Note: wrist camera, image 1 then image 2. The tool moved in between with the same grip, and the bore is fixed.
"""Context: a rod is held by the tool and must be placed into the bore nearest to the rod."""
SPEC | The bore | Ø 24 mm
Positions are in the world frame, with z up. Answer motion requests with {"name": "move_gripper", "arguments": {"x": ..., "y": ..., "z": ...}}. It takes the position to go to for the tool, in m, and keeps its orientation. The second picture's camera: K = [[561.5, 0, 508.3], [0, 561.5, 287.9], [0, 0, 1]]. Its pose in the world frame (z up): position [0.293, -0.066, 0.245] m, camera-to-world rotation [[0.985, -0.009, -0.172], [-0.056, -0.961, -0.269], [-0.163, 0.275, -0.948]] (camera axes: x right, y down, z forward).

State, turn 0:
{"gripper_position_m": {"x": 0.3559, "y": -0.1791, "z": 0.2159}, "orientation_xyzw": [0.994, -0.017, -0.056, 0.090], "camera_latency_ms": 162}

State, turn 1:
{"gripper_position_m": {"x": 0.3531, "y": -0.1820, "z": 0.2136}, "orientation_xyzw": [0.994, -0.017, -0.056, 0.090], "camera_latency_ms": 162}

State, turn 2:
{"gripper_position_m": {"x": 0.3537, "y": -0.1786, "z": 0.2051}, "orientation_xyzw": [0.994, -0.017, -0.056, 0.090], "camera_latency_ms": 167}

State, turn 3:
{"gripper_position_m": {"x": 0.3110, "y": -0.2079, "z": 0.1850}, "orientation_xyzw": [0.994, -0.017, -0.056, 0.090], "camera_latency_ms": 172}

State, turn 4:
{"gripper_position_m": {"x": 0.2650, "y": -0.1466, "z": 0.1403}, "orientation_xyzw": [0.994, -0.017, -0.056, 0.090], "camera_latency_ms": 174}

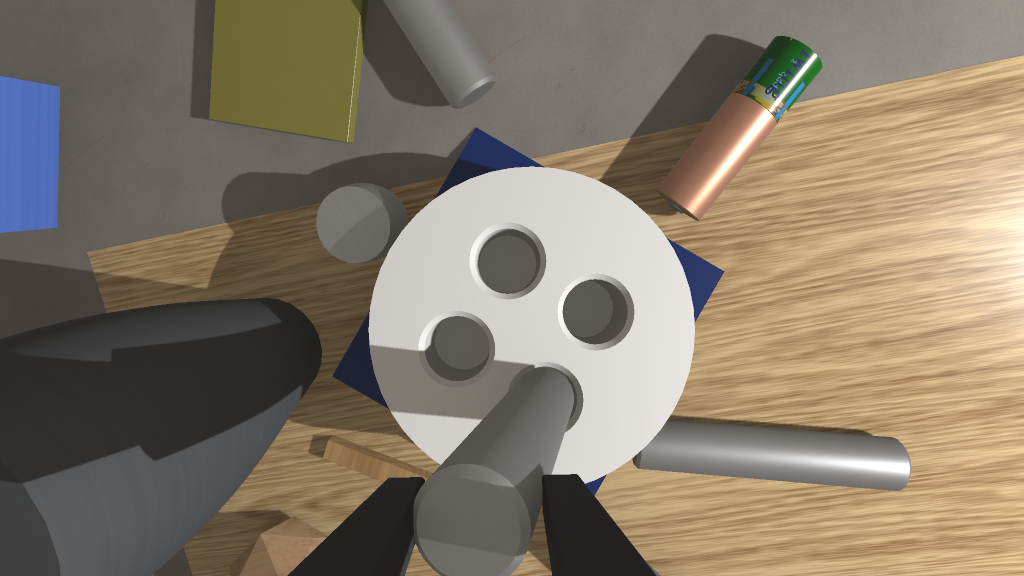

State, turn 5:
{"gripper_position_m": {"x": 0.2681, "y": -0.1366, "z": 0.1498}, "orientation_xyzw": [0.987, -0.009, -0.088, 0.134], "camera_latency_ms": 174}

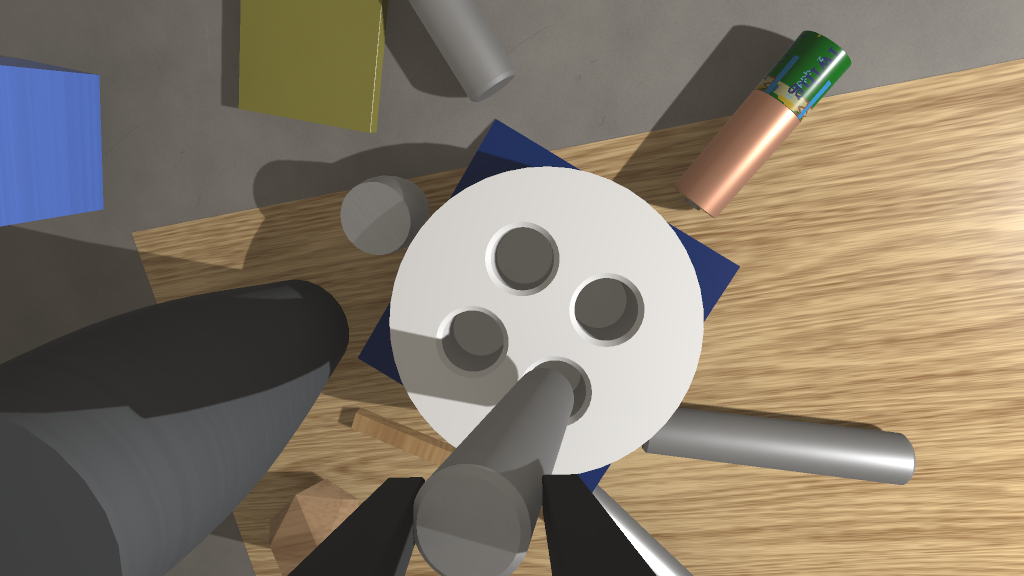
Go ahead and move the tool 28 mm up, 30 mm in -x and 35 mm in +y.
{"name": "move_gripper", "arguments": {"x": 0.2381, "y": -0.1016, "z": 0.1778}}
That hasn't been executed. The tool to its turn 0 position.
{"name": "move_gripper", "arguments": {"x": 0.3559, "y": -0.1791, "z": 0.2159}}
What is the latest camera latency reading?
174 ms
